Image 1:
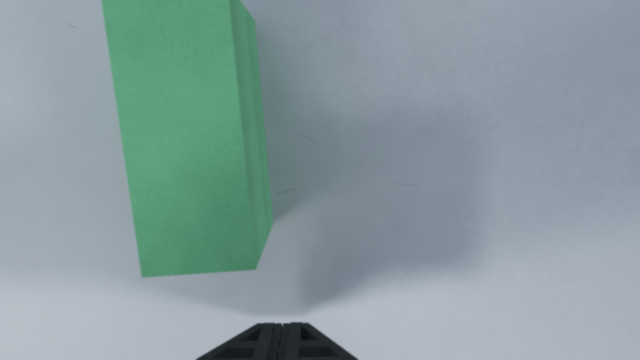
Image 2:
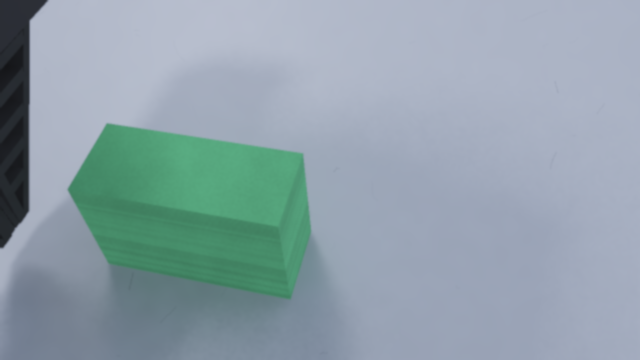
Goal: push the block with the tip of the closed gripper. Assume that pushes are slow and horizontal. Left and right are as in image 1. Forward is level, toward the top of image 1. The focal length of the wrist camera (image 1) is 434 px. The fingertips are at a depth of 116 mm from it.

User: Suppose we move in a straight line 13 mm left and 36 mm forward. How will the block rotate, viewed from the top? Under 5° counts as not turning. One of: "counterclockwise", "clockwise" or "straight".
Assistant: straight

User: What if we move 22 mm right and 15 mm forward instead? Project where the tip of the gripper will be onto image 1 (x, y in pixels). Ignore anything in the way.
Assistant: [367, 283]
